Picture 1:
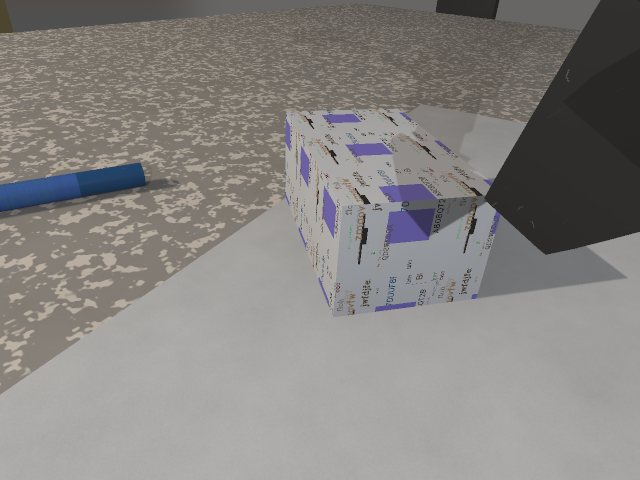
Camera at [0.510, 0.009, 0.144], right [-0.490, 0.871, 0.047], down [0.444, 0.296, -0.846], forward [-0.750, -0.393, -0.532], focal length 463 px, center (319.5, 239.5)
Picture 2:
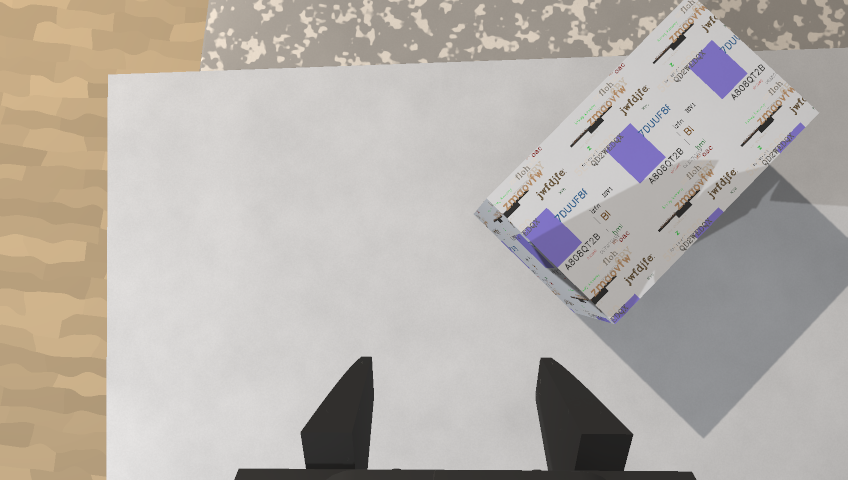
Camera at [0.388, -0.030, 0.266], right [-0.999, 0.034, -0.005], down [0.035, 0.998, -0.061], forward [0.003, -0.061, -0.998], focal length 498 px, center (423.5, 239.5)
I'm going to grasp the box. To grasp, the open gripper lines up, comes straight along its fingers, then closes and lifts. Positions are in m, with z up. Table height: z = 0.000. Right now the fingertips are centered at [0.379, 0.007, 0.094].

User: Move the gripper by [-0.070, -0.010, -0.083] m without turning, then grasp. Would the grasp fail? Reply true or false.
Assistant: true

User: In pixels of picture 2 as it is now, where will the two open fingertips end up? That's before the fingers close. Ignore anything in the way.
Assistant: [528, 316] and [638, 316]

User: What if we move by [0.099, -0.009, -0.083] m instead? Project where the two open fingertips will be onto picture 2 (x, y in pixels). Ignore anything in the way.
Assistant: [196, 329] and [305, 329]

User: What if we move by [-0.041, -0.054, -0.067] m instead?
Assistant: [470, 230] and [586, 230]

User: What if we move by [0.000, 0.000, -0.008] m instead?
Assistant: [375, 371] and [532, 372]

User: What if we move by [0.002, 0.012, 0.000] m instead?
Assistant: [367, 412] and [532, 413]

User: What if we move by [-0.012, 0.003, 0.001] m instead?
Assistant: [408, 382] and [574, 383]

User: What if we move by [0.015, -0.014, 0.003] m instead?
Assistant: [325, 336] and [492, 337]

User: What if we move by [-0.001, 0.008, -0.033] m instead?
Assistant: [385, 379] and [523, 379]

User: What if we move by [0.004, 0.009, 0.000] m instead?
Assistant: [362, 403] and [527, 404]
